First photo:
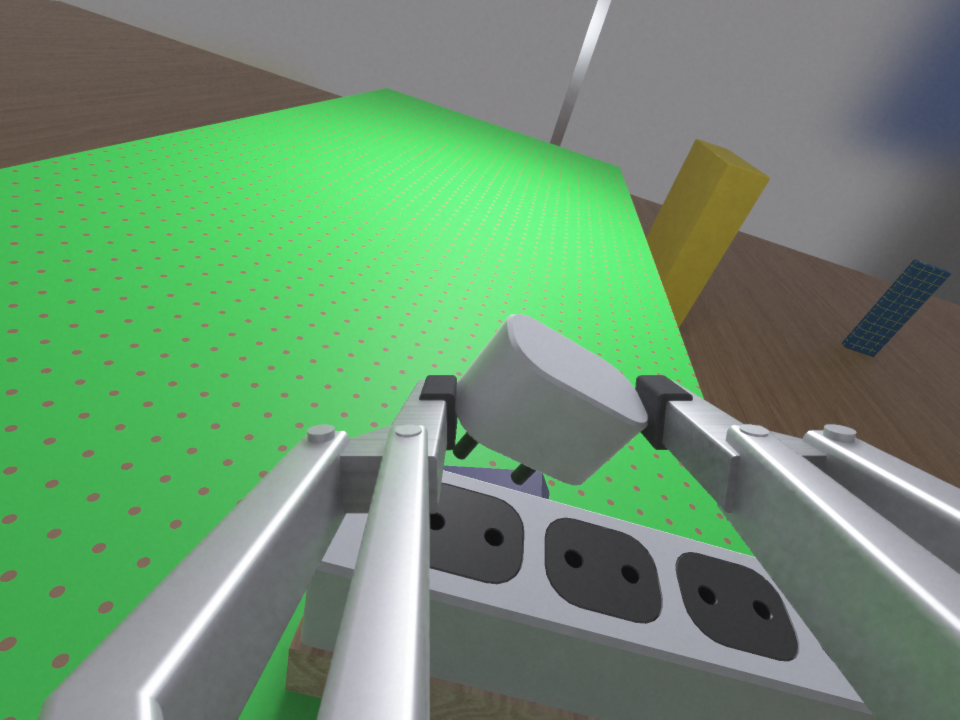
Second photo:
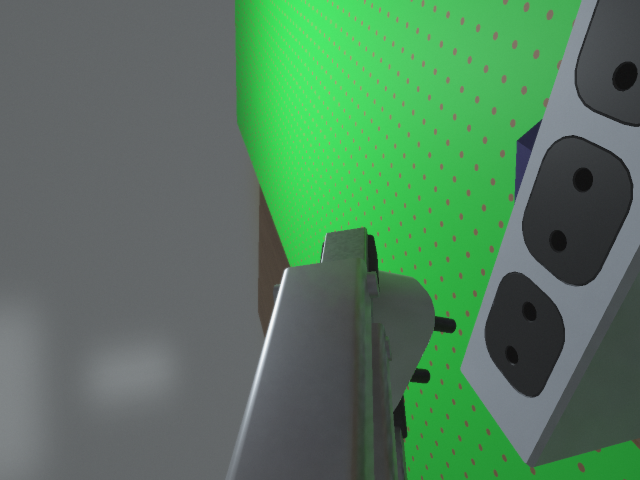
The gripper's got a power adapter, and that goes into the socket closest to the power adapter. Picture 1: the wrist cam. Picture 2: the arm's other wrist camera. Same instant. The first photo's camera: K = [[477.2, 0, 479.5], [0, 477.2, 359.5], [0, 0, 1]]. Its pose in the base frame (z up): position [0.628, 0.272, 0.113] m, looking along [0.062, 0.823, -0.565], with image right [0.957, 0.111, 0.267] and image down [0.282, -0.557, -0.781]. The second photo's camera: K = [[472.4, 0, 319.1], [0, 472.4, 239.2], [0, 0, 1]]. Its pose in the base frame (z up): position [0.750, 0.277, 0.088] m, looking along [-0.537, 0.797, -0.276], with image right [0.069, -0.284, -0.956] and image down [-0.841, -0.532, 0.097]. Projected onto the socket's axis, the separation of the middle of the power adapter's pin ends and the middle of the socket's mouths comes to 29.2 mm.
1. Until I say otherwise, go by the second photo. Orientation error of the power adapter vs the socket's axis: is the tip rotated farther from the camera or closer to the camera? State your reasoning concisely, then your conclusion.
Tip at [439, 351]
10 mm back along its center line: [412, 348]
If it were straight, that would be at [410, 357]
The difference has a component of 2.6 px closer to the camera
At about 1.41 px/mm, that's 2.6 / 1.41 = 1.8 mm
Its back end leans asin(1.8 / 10) = 10° that way, so its tip points farther from the camera
Answer: farther
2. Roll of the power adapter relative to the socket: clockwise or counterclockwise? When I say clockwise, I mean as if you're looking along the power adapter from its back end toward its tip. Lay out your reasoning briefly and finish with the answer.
Across its tip, its midline runs from [424, 381] to [455, 320]
Matched to the socket, that would run from [422, 378] to [458, 323]
So it's rolled about 7° counterclockwise
Answer: counterclockwise
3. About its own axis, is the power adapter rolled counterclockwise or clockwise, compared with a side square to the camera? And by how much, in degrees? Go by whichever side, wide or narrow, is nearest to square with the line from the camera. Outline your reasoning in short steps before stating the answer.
Across its tip, its midline runs from [424, 381] to [455, 320]
Square to the camera, that would run from [436, 391] to [442, 313]
So it's rolled about 33° clockwise
Answer: clockwise, 33 deg
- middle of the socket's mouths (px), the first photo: [464, 529]
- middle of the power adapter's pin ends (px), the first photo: [487, 467]
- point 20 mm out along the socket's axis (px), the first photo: [482, 488]
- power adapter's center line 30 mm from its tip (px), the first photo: [555, 394]
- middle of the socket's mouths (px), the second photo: [520, 334]
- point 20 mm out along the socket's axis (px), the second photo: [465, 344]
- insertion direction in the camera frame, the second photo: [0.96, -0.10, 0.28]
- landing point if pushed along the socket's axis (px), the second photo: [519, 337]
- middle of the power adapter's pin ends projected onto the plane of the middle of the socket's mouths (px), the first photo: [461, 529]
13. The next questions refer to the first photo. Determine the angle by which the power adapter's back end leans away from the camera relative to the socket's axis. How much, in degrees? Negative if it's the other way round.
8
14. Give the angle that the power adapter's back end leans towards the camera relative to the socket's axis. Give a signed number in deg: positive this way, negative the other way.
-8
